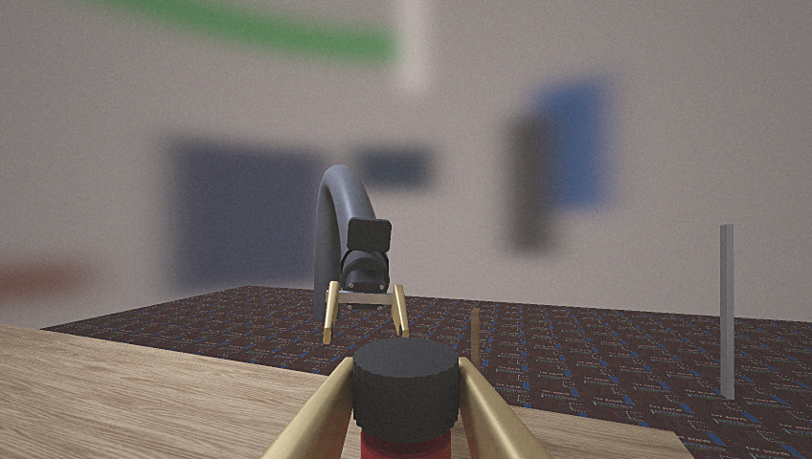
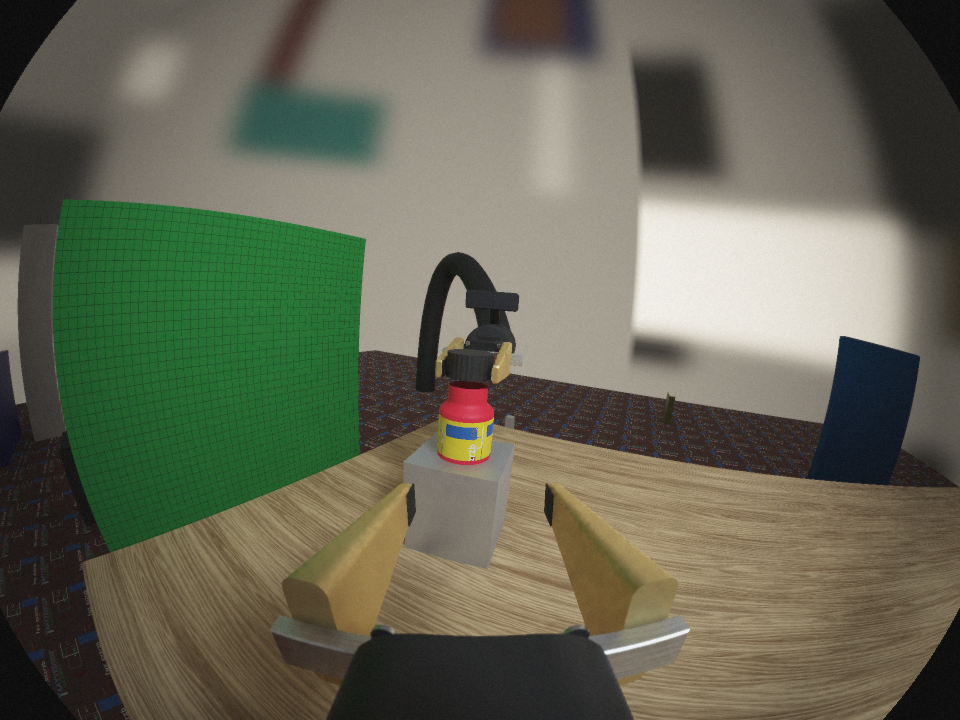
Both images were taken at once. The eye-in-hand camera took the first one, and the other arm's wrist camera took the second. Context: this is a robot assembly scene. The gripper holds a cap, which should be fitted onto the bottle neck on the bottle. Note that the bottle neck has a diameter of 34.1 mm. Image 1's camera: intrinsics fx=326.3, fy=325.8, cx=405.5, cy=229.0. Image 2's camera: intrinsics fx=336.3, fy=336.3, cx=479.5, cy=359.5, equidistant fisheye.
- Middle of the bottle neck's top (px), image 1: (405, 429)
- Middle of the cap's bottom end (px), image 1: (405, 409)
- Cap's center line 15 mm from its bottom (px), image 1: (405, 369)
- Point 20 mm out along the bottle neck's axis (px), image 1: (405, 376)
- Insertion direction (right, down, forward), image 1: [0.00, 1.00, 0.00]
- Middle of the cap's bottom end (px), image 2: (469, 376)
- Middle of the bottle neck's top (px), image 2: (468, 385)
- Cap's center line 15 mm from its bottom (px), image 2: (470, 359)
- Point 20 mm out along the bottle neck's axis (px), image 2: (470, 362)
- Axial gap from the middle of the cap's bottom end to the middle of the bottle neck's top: 7 mm
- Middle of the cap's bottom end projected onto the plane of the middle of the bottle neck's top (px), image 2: (468, 385)
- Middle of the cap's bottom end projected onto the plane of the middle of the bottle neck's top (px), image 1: (405, 429)
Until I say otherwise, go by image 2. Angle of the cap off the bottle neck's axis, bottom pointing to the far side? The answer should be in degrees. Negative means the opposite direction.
0
